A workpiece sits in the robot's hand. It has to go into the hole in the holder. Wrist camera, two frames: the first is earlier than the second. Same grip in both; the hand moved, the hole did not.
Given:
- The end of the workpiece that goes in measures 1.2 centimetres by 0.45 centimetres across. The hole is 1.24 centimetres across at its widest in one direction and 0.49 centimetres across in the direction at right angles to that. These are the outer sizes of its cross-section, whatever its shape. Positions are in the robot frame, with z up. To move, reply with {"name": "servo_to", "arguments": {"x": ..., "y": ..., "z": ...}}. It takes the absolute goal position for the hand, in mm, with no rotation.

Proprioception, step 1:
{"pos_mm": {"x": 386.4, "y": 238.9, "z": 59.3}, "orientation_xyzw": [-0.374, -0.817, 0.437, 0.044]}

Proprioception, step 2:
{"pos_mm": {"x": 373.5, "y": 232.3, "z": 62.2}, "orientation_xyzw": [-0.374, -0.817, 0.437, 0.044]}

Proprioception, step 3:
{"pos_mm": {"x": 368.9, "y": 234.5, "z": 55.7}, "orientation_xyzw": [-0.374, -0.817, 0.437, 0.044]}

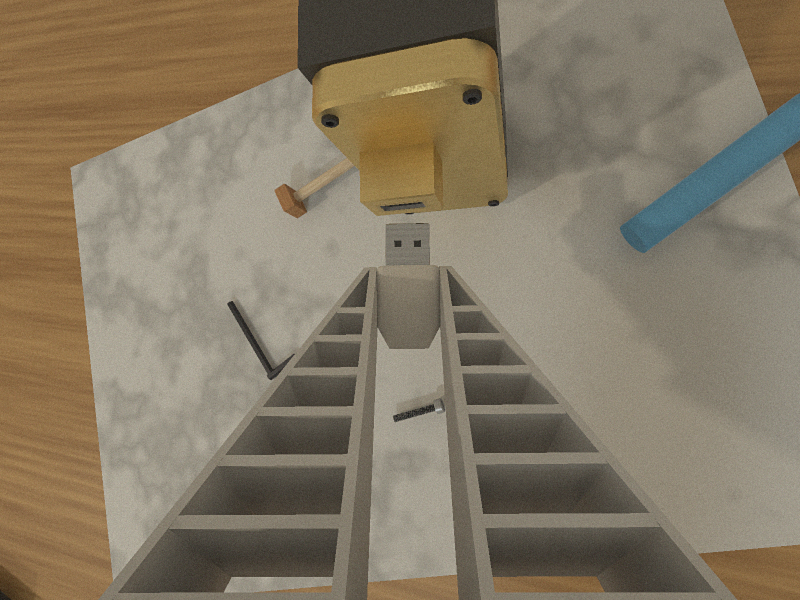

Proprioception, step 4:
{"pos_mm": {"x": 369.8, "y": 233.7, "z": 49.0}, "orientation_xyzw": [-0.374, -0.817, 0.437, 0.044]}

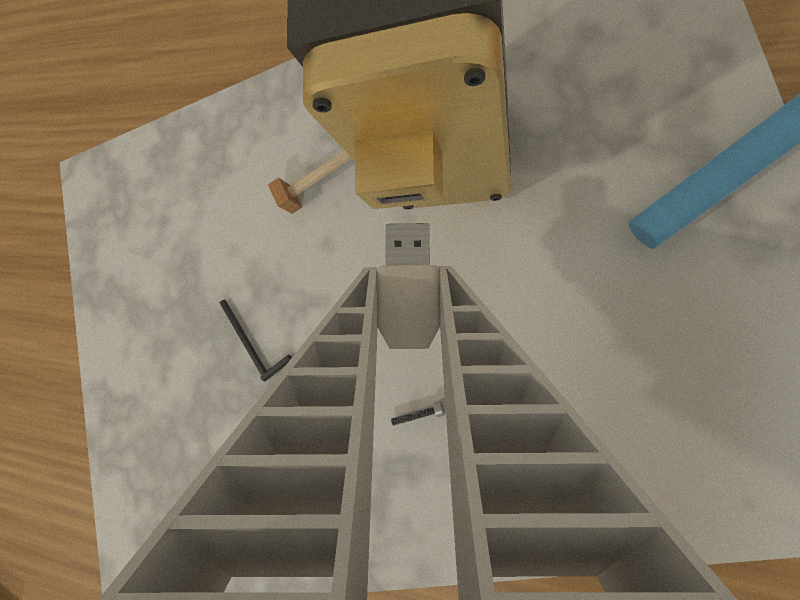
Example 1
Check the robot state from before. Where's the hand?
{"x": 369.8, "y": 233.7, "z": 49.0}

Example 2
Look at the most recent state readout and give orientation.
[-0.374, -0.817, 0.437, 0.044]
